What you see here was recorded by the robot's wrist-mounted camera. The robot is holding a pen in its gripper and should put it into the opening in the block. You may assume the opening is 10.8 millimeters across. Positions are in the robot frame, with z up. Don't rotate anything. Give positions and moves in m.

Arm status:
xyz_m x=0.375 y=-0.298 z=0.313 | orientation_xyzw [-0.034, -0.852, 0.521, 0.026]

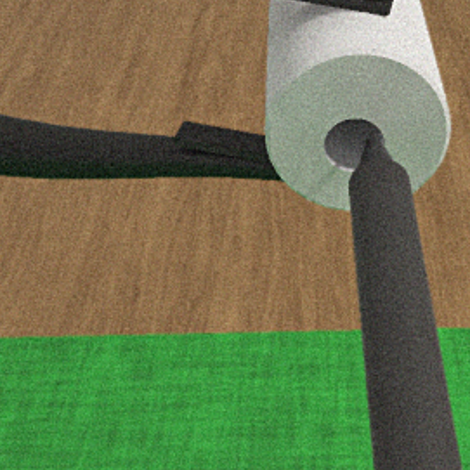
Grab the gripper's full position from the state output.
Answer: x=0.375 y=-0.298 z=0.313
